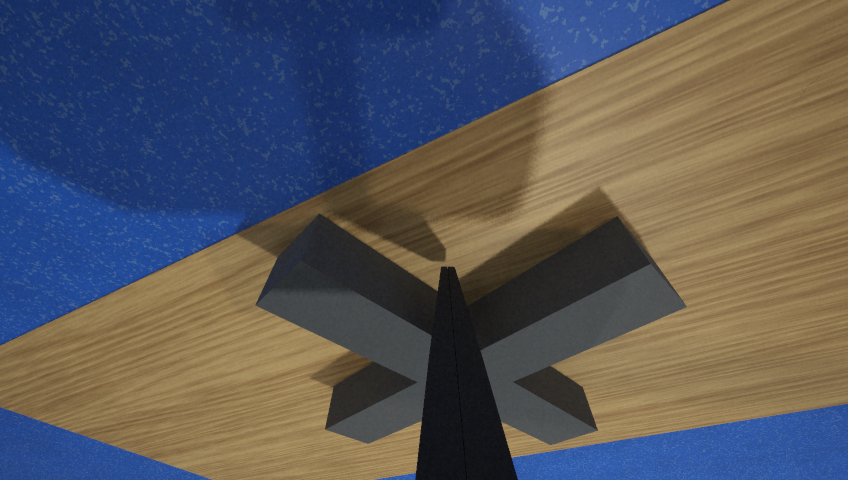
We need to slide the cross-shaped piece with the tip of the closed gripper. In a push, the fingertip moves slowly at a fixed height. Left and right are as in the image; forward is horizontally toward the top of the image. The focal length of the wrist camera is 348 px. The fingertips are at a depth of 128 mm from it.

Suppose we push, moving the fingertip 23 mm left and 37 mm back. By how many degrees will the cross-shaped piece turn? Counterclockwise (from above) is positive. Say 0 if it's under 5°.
20

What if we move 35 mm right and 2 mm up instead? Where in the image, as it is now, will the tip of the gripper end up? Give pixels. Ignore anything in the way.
(543, 276)

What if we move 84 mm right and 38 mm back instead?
(633, 331)

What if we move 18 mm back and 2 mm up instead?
(446, 306)
